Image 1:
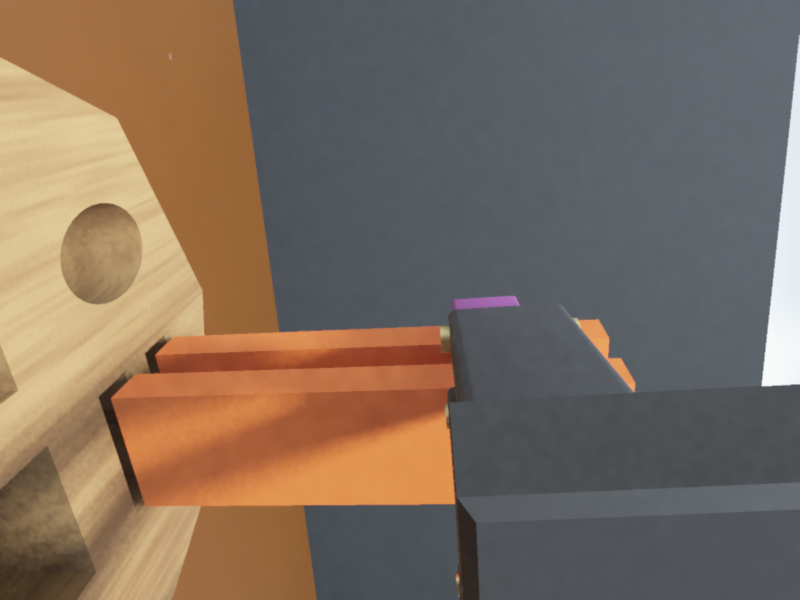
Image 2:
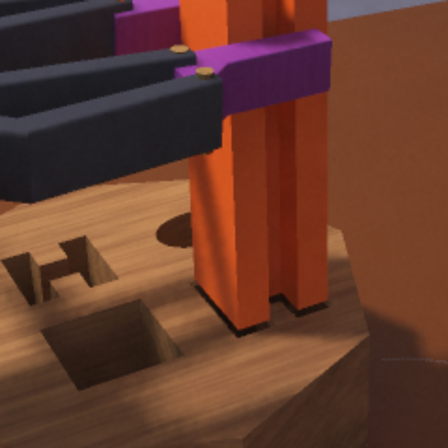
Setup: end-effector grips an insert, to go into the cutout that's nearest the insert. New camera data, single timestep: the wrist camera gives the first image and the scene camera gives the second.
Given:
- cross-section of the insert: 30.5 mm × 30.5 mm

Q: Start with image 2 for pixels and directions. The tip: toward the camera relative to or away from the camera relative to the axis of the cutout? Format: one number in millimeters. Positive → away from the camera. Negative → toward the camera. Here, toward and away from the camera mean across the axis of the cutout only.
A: 0.0
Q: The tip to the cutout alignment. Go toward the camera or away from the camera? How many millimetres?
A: 0.0 mm
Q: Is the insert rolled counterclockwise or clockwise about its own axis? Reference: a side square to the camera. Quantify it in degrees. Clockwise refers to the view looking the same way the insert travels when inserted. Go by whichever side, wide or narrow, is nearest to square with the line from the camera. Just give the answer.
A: counterclockwise, 26.8 deg
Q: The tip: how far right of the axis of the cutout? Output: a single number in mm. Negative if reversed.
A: -0.1
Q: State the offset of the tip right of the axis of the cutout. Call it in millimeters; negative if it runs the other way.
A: -0.1
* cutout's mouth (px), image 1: [154, 416]
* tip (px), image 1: [160, 416]
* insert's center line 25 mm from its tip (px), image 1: [254, 414]
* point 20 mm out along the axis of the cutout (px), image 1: [228, 414]
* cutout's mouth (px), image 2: [260, 294]
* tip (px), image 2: [260, 289]
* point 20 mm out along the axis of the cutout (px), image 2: [259, 239]
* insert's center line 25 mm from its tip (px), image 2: [258, 220]
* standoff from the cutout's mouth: 1.8 mm
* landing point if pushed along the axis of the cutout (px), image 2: [260, 294]
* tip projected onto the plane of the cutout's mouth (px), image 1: [153, 416]
